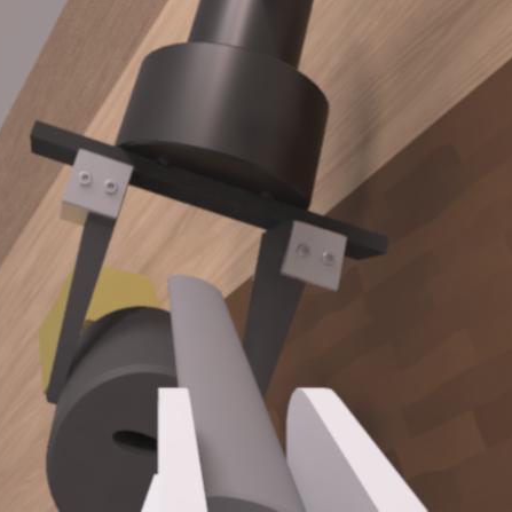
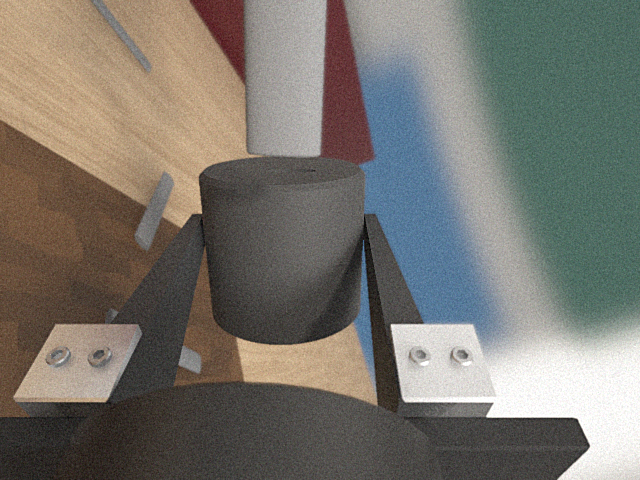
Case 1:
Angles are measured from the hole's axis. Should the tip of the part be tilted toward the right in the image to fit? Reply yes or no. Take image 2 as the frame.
yes
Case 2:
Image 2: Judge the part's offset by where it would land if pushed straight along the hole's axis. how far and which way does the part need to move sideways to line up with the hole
2 mm right
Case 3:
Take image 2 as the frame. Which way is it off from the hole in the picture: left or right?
Left
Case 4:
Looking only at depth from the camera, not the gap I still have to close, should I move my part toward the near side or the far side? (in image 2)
Toward the far side.
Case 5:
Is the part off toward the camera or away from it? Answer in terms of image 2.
toward
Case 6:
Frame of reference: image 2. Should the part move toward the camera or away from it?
away
